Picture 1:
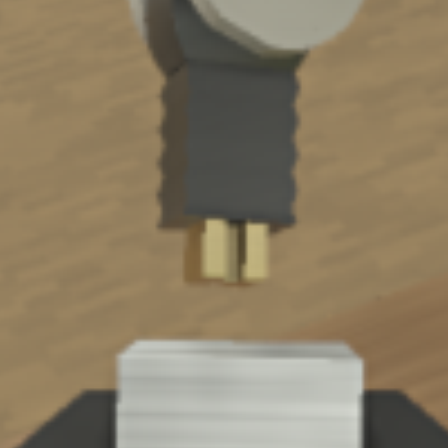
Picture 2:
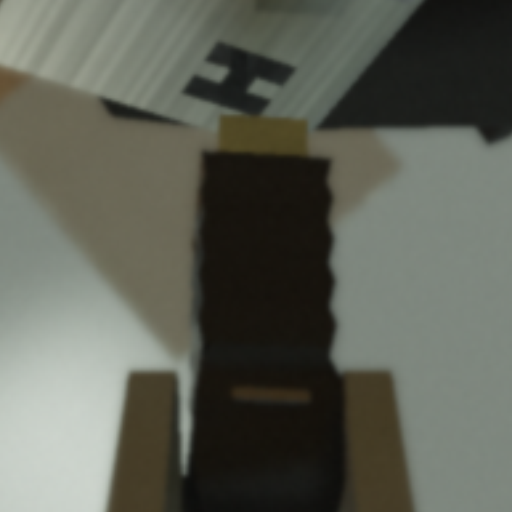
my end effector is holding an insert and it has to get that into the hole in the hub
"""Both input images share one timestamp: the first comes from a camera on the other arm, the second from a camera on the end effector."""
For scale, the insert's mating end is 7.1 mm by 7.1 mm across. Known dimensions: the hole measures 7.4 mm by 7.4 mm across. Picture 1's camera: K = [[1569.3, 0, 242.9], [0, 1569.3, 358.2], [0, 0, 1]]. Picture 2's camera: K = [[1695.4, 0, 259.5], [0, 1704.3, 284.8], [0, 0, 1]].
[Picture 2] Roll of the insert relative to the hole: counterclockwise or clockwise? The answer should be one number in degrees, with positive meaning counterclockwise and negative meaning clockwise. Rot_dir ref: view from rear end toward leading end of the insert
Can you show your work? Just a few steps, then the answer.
Across its leading end, its midline runs from (216, 140) to (302, 145)
Matched to the hole, that would run from (220, 130) to (298, 154)
So it's rolled about 21° counterclockwise
Answer: 21
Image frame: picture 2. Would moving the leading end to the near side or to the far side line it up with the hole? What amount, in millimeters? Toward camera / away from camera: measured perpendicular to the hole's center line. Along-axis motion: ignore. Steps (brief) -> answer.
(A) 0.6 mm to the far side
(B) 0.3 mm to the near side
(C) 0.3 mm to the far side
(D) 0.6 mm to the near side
Picture 2: leading end at (259, 142), hole at (238, 80)
Picture 1: leading end at (224, 282), hole at (210, 348)
Let g be the gap along the axis, d the offset away from picture 2's camera, and s the offset to the right in picture 2
s ≈ 1.8 mm
In picture 2 it looks 5.0 mm out along the axis: 0.76 g + 0.65 d - 0.01 s = 5.0
In picture 1 it looks 1.3 mm across the axis (right is positive): -0.92 d + 0.39 s = 1.3
Solving: g = 7.2 mm, d = -0.6 mm
Answer: A
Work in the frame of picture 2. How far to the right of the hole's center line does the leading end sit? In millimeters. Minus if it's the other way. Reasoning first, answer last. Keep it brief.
Leading end at (259, 142), hole at (238, 80)
Gap along the axis ≈ 7.1 mm
Pushed straight in, it lands at (259, 75)
Its miss has a component of 21.0 px right
Scale that way ≈ 11.89 px/mm
Offset = 21.0 / 11.89 = 1.8 mm
Answer: 1.8
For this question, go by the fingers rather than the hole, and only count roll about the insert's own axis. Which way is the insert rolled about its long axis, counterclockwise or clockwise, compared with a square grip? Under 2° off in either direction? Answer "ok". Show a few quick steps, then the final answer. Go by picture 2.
Across its leading end, its midline runs from (216, 140) to (302, 145)
Square in the fingers, that would run from (216, 142) to (303, 142)
So it's rolled about 5° clockwise
Answer: Clockwise
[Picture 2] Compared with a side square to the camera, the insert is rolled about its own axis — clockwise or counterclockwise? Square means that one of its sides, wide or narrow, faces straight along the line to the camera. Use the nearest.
Clockwise
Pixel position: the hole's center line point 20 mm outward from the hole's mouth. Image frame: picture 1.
(214, 168)
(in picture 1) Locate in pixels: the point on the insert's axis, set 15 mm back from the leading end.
(227, 147)
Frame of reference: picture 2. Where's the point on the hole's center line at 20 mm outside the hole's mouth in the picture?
(236, 279)
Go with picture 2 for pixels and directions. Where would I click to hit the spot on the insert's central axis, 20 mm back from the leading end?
(259, 353)
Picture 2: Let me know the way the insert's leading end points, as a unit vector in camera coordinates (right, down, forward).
[0.00, -0.83, 0.55]
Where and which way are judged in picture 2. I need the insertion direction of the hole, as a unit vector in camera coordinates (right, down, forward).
[0.00, -0.83, 0.55]
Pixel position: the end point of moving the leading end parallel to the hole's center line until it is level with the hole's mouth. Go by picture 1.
(222, 347)
